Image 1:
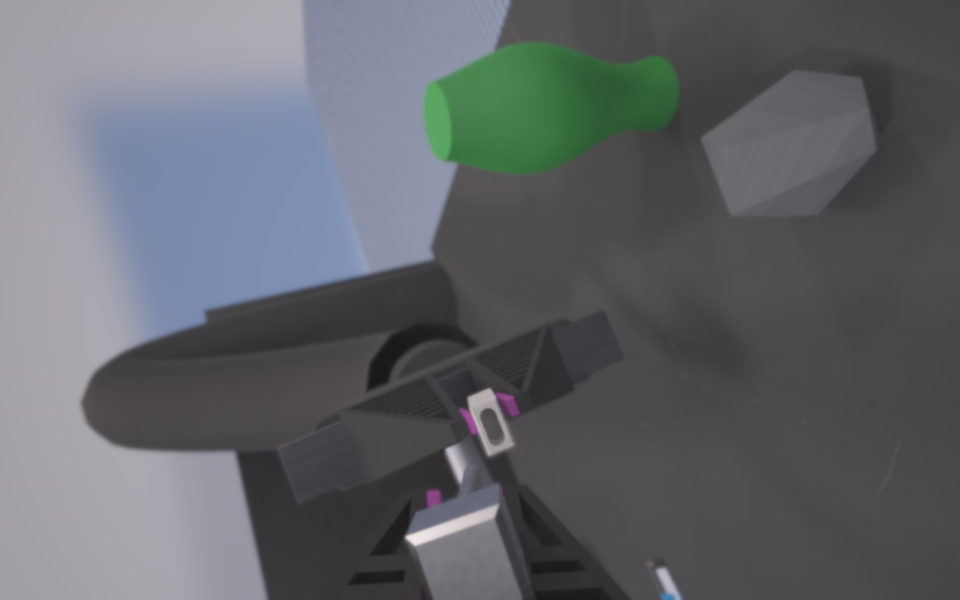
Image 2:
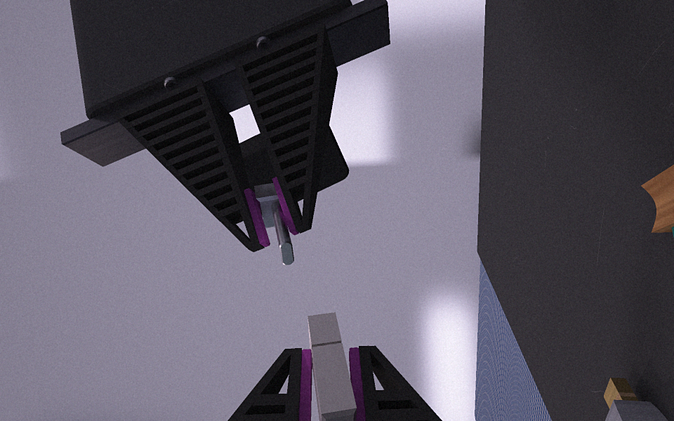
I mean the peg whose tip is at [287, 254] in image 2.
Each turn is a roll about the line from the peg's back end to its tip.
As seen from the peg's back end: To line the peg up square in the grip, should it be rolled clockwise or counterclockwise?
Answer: clockwise

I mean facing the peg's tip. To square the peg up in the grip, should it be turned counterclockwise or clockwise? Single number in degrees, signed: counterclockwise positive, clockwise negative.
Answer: 17

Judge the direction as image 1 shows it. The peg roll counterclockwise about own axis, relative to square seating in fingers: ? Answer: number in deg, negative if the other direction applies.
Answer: 17
